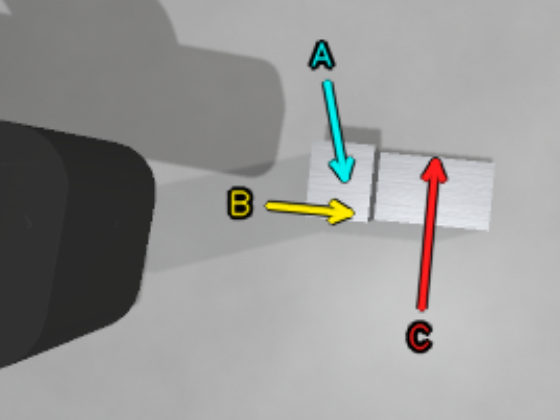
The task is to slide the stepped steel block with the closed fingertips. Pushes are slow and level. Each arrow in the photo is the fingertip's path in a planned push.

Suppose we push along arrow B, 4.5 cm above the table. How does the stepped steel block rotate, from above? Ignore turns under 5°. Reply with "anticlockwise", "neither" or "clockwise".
anticlockwise
